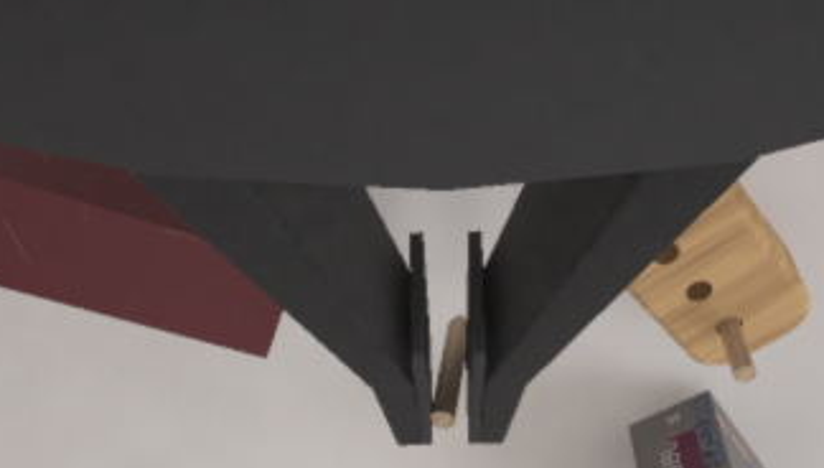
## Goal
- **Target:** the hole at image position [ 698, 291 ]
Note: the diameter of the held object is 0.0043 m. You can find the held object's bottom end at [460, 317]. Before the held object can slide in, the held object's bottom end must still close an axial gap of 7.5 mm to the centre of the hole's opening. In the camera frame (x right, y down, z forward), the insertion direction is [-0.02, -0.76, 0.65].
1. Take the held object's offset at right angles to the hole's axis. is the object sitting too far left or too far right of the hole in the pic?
too far left
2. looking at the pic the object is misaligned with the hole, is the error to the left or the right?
to the left
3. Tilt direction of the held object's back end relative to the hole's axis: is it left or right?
left
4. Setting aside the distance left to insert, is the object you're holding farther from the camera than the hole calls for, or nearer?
Nearer
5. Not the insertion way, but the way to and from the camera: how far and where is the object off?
11.7 mm too close to the camera
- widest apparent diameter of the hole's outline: 28 px
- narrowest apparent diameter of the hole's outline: 20 px
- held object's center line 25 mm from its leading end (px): [443, 414]
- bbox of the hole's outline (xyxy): [685, 281, 712, 301]
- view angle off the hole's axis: 42.0°
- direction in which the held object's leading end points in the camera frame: [0.13, -0.76, 0.64]
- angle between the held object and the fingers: 66.3°
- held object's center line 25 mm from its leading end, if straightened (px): [464, 414]
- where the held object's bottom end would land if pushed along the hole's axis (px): [459, 292]
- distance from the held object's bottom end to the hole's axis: 46.7 mm
